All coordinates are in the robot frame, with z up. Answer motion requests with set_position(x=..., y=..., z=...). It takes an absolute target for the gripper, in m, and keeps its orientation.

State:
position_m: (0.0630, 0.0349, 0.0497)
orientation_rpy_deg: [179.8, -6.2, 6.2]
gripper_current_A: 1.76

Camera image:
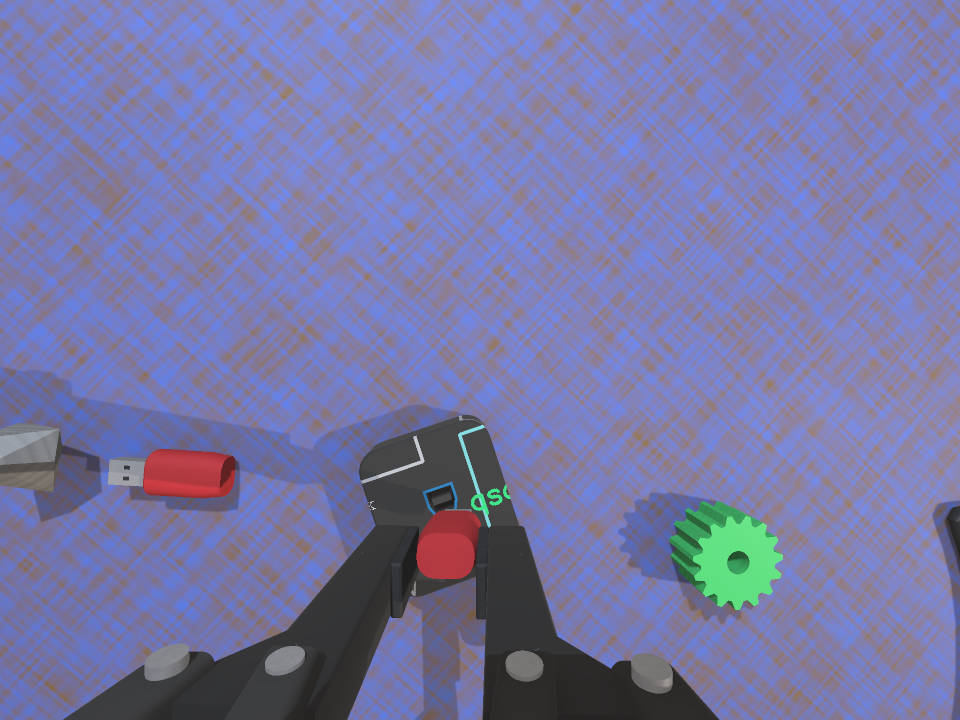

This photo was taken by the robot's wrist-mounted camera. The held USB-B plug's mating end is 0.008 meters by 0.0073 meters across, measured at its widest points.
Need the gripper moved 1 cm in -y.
set_position(x=0.0630, y=0.0249, z=0.0497)
